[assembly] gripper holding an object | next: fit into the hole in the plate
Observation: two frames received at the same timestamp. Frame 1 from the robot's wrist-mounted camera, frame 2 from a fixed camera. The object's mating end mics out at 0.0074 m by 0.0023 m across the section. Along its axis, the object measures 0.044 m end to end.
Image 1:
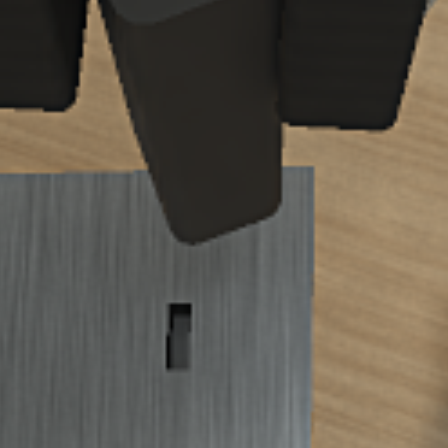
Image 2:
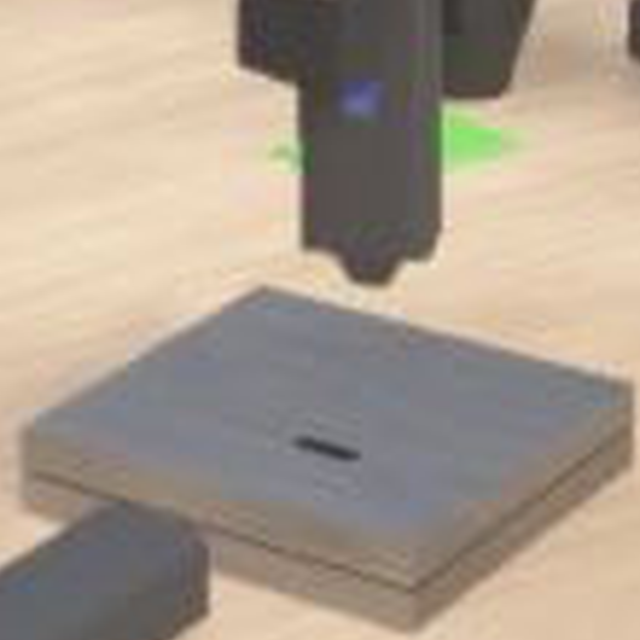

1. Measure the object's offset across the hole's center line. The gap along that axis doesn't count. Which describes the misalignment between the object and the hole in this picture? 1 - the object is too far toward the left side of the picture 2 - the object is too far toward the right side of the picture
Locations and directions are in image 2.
2

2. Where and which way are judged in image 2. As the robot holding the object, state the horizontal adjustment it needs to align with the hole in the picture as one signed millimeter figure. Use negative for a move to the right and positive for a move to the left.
+5 mm

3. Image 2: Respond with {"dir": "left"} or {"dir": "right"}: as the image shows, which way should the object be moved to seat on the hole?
{"dir": "left"}

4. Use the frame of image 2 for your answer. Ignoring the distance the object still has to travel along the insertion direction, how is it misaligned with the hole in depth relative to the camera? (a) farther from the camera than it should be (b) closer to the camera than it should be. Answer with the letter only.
b

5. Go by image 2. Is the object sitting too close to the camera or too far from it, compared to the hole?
Too close

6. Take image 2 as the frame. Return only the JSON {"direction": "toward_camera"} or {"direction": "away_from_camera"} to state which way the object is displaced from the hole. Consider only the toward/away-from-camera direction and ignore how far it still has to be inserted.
{"direction": "toward_camera"}

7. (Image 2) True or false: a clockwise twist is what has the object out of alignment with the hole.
False

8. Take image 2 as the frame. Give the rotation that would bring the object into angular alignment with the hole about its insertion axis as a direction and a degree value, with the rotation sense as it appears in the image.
clockwise 21 deg

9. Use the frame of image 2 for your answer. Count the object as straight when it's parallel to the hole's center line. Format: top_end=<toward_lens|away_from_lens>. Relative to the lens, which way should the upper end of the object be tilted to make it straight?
top_end=away_from_lens

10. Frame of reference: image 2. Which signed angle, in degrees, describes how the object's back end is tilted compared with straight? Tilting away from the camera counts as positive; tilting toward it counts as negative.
-2°
